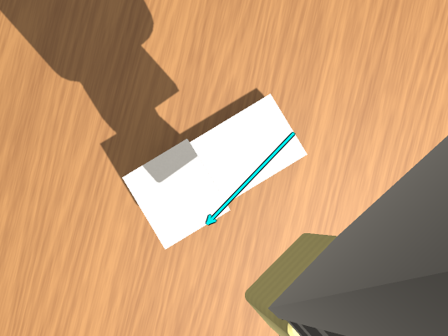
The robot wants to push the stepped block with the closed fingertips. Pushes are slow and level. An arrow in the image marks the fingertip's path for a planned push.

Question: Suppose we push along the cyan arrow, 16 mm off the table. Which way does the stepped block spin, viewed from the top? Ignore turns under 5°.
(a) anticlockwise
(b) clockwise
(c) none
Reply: b
